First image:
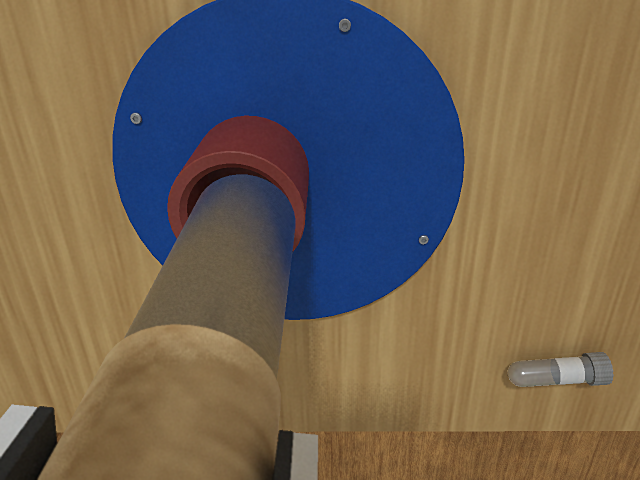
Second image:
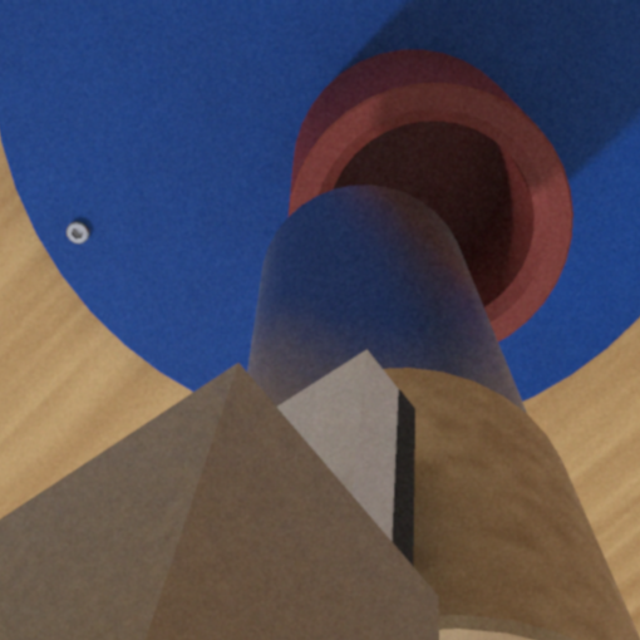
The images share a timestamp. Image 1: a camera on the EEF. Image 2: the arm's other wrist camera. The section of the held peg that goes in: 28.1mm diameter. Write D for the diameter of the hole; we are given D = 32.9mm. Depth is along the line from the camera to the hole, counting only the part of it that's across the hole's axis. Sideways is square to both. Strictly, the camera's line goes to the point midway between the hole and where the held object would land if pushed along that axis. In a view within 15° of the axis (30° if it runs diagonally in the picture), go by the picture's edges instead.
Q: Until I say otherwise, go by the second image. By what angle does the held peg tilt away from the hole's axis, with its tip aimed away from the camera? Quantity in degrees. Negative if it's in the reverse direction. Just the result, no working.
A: 0.0

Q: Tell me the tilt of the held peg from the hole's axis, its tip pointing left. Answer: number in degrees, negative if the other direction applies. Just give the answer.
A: 0.0
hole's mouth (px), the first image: [236, 217]
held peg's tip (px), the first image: [245, 221]
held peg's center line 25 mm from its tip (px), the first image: [230, 269]
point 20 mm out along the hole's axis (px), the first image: [225, 248]
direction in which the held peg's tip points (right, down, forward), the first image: [0.01, -0.49, 0.87]
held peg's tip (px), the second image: [363, 285]
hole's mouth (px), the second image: [432, 229]
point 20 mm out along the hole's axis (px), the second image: [445, 269]
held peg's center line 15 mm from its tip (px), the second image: [368, 324]
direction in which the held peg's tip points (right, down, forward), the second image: [-0.07, -0.40, 0.91]
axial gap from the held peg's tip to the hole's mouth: 21.7 mm
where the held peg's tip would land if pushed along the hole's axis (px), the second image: [358, 240]
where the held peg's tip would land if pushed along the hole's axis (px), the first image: [254, 190]
